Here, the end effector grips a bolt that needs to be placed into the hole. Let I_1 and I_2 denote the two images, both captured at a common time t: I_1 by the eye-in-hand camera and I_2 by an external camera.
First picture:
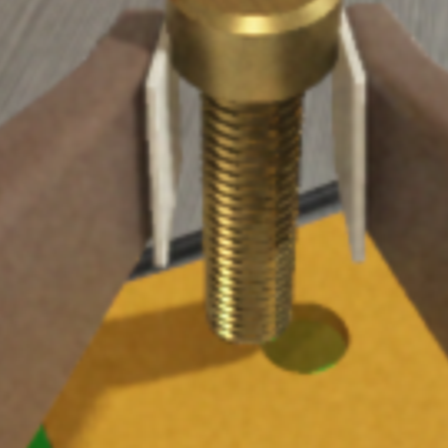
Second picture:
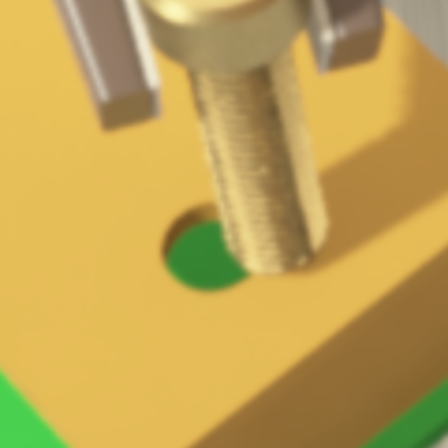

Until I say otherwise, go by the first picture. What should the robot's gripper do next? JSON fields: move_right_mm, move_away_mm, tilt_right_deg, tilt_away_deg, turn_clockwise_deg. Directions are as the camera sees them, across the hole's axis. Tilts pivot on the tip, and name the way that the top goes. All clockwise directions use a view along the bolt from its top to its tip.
{"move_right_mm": 7.6, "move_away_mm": -1.9, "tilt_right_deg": 0, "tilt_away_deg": 0, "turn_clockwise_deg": 0}
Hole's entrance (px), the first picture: (304, 337)
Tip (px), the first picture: (248, 313)
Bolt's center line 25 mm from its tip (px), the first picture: (250, 191)
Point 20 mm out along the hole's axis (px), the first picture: (311, 244)
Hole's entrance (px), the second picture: (213, 246)
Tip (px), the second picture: (277, 234)
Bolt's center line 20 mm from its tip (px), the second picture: (257, 143)
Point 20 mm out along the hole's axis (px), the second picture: (190, 156)
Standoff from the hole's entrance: 2.5 mm
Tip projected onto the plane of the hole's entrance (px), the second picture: (279, 245)
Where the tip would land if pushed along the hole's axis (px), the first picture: (248, 323)
